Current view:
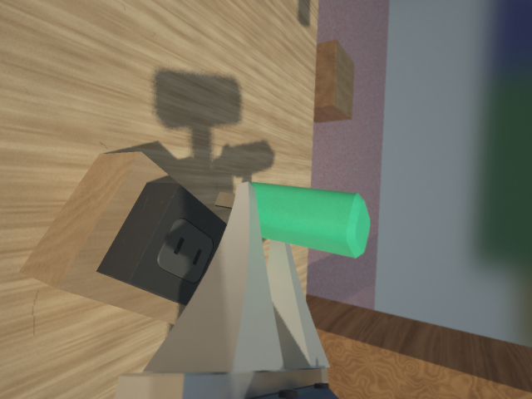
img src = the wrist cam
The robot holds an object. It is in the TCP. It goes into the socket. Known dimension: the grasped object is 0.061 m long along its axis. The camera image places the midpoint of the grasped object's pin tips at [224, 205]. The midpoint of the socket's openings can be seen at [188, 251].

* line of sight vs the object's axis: 53°
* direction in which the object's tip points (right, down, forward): [-0.86, -0.12, 0.49]
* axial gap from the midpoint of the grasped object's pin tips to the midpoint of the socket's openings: 11.5 mm
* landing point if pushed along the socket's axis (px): [205, 203]
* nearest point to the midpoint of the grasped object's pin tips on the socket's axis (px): [207, 255]
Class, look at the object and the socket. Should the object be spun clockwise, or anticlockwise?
clockwise
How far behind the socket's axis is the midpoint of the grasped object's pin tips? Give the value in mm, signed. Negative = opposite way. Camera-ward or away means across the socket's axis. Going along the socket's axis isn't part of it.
+6.0
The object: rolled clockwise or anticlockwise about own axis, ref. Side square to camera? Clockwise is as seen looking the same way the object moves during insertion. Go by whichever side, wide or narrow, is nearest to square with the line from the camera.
clockwise
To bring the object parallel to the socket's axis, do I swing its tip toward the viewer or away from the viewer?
away
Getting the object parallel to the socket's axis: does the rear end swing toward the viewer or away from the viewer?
toward
